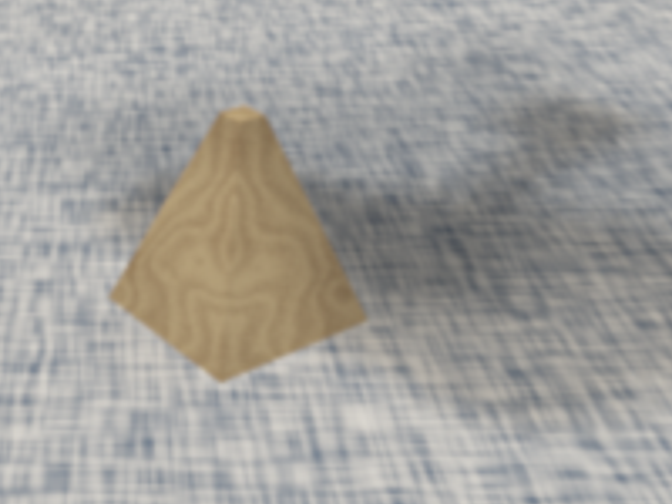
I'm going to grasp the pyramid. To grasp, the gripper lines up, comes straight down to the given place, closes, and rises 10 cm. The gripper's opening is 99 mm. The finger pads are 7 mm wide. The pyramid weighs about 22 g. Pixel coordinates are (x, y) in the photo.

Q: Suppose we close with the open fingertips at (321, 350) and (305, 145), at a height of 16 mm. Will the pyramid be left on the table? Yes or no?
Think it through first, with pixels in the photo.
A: Way in: clear.
The fingers overlap it by 16 mm from their tips.
They meet a corner or a slope.
That's too steep for friction to hold.
Answer: Yes
